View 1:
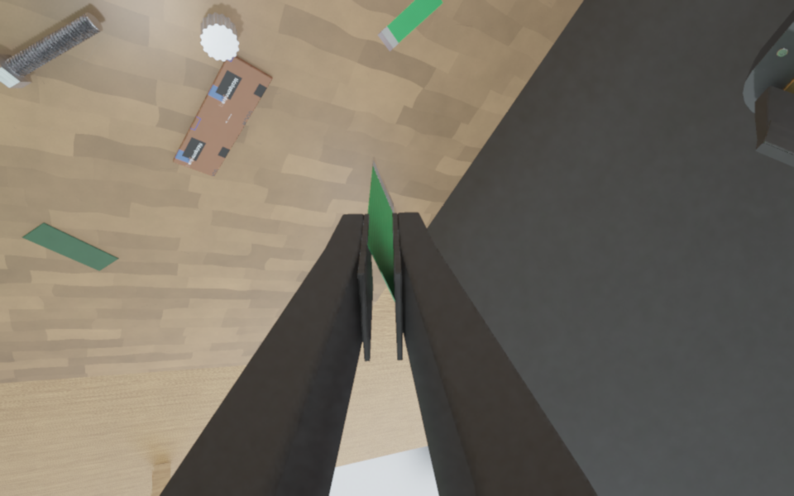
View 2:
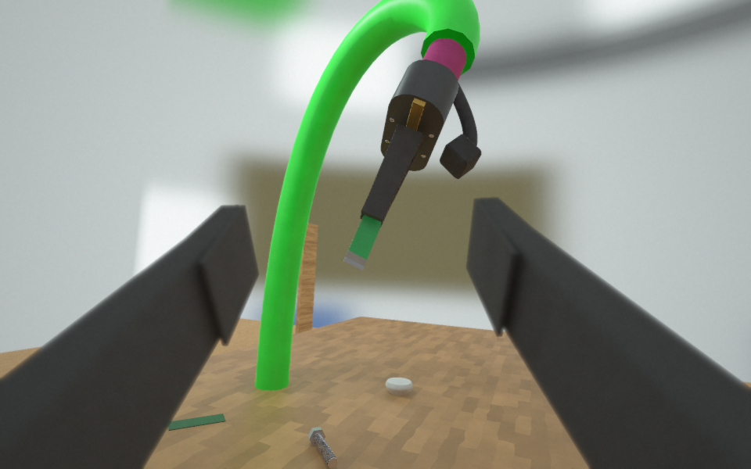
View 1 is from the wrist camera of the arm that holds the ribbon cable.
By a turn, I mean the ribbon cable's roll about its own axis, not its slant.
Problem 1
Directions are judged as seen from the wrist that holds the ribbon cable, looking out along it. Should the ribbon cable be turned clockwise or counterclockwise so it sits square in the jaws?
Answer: Clockwise
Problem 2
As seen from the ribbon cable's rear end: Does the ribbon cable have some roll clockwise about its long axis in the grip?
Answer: No
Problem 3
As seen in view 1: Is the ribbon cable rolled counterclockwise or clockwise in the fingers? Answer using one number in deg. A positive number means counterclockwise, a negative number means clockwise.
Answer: 20
